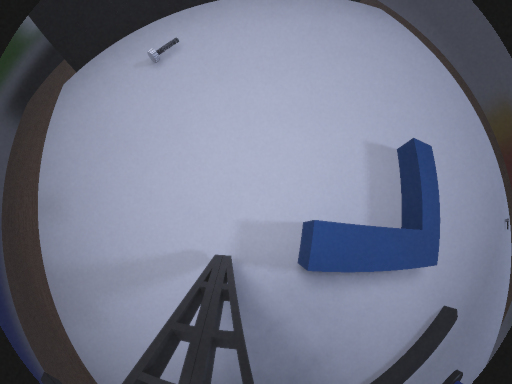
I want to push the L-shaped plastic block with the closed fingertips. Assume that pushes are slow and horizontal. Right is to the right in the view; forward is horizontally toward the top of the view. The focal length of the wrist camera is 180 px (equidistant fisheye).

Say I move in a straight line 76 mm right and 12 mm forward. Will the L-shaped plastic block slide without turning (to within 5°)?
Yes
